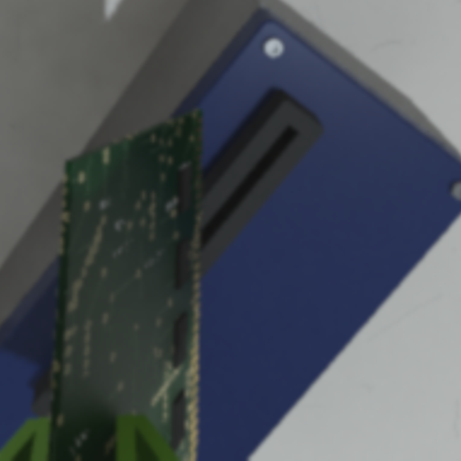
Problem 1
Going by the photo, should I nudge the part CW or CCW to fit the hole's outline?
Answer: Nudge it 39° CW.
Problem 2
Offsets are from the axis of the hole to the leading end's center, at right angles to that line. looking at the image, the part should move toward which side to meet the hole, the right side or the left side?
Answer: the left side
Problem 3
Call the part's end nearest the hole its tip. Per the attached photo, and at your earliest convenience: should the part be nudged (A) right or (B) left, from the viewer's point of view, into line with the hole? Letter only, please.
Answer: B
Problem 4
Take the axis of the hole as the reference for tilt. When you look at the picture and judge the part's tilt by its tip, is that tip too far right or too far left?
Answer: The tip is too far right.
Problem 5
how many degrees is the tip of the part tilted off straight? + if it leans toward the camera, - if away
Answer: -19°
